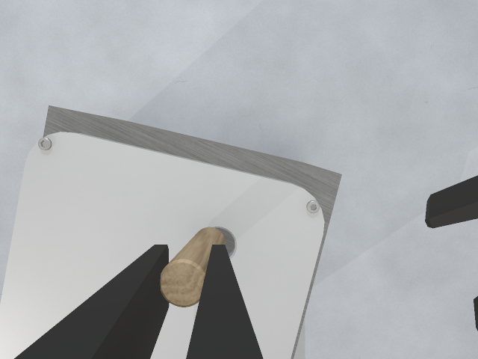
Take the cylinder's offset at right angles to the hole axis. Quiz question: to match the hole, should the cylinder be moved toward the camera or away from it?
Away from it
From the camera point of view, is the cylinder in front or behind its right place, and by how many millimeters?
In front, 0.9 mm
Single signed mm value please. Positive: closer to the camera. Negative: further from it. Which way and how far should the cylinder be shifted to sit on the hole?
-0.9
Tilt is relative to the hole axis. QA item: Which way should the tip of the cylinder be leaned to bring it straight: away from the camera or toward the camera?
The tip should be leaned 2.3° toward the camera.
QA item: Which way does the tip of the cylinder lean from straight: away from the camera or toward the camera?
The tip leans 2.3° away from the camera.
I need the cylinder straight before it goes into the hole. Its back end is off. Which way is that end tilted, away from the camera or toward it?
Toward the camera.
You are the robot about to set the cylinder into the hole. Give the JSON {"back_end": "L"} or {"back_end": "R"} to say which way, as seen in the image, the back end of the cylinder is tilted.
{"back_end": "L"}
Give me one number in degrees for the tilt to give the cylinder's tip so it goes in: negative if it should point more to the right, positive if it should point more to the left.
+3.4°
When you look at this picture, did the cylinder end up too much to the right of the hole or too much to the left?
left
